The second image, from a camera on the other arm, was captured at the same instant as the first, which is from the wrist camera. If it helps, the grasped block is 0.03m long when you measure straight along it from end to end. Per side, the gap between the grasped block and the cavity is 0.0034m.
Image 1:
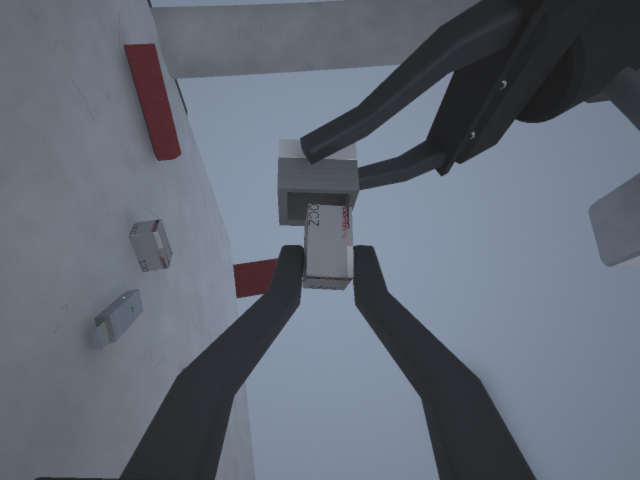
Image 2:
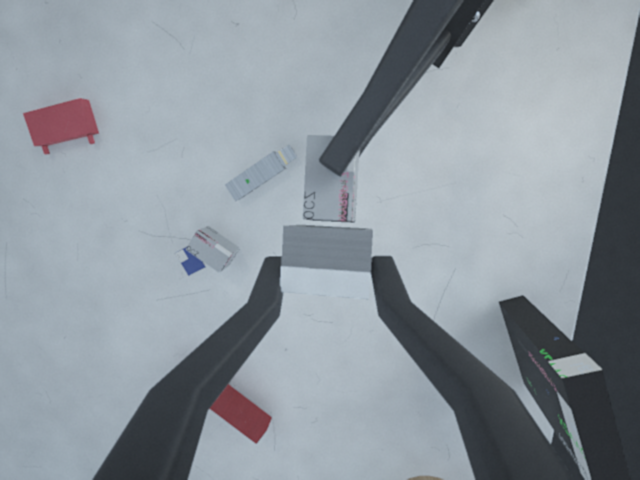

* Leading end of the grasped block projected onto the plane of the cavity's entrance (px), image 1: (327, 210)

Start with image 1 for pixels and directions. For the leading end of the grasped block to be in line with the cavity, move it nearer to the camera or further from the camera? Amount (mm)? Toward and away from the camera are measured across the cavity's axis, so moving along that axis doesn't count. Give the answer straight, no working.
0.8 mm nearer

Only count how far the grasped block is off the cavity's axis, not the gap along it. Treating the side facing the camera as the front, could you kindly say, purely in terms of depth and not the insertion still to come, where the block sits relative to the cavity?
Behind it
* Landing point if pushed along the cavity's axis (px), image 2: (329, 227)

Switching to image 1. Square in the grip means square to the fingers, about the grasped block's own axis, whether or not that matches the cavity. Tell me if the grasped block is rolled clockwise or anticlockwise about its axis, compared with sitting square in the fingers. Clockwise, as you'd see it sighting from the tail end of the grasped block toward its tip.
Clockwise
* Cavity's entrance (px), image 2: (332, 227)
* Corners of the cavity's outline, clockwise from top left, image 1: (287, 193), (348, 195), (340, 223), (287, 222)
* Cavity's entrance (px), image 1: (315, 209)

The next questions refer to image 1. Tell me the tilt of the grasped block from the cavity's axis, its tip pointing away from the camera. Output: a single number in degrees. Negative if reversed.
0
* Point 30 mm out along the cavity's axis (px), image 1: (317, 276)
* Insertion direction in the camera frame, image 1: [-0.02, -0.91, 0.41]
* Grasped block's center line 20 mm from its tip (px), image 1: (327, 258)
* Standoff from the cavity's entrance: 2.4 mm

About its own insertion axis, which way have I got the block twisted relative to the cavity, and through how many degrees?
Clockwise, through 3 degrees.

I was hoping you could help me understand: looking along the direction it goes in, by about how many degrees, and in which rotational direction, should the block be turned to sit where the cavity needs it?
3° counterclockwise
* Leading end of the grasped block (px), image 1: (327, 215)
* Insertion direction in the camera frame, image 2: [-0.05, 1.00, 0.07]

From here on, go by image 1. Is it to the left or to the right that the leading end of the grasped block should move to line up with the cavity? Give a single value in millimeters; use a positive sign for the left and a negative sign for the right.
4.8
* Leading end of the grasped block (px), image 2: (330, 221)
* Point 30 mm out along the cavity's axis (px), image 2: (336, 150)
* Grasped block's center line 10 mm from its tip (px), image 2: (331, 194)
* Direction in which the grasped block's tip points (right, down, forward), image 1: [0.01, -0.91, 0.41]
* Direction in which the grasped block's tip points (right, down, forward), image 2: [-0.05, 1.00, 0.03]

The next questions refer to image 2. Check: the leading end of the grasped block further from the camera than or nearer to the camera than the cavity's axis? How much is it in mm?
4.8 mm nearer

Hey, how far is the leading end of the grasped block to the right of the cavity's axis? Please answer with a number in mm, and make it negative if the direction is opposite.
-0.8

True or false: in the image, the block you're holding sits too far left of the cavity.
True
